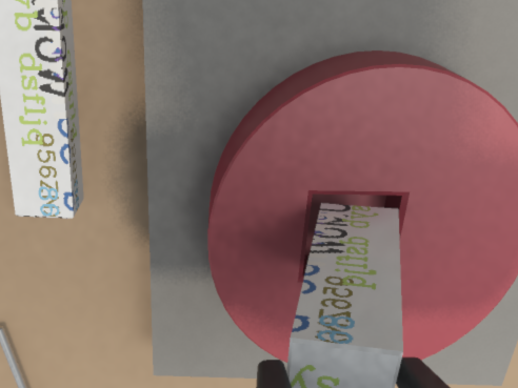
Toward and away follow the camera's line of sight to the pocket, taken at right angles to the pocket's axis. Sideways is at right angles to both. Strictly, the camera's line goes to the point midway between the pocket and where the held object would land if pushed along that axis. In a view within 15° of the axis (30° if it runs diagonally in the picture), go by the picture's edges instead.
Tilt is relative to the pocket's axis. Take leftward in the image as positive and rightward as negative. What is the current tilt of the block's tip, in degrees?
-11.2°

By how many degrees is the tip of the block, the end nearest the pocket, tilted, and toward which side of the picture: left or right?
11.2° to the right

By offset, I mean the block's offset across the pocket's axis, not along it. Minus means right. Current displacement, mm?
-0.6 mm

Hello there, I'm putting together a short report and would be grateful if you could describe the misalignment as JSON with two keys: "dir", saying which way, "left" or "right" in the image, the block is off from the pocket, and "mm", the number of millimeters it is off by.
{"dir": "right", "mm": 0.6}

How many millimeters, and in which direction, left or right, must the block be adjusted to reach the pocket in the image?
0.6 mm, left

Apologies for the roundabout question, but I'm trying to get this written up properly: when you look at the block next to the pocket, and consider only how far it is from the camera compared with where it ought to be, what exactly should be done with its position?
Move it farther from the camera
